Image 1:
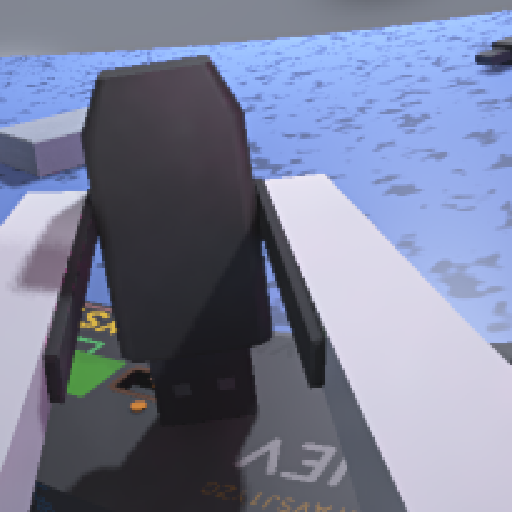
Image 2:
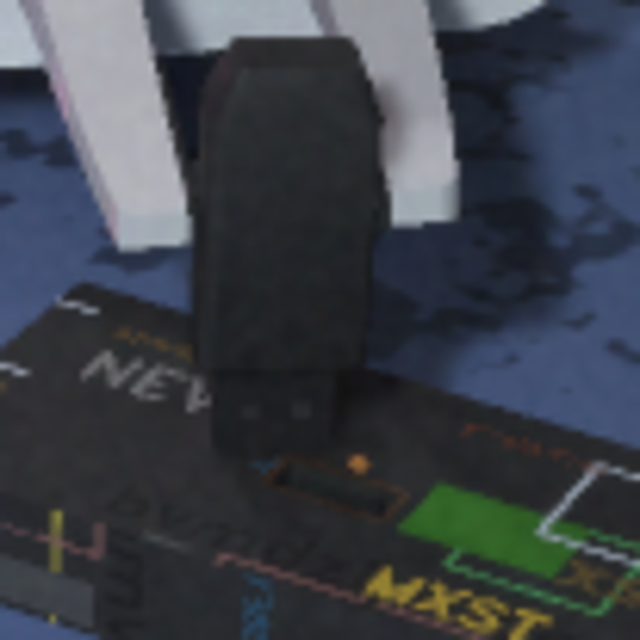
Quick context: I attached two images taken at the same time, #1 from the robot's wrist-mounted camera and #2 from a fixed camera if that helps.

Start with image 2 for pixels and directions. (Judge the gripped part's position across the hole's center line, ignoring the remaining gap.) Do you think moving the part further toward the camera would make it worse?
No

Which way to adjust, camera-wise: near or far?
Near.

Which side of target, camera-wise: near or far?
Far.

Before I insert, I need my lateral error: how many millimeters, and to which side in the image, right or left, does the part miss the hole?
7 mm, left

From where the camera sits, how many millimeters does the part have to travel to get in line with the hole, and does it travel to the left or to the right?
7 mm, to the right

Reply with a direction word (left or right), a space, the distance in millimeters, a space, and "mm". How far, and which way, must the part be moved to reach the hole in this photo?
right 7 mm

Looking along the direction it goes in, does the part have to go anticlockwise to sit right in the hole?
No

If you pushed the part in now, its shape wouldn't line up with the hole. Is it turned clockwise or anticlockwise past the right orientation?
It's turned anticlockwise past it.

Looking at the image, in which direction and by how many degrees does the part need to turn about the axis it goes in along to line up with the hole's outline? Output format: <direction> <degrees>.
clockwise 34
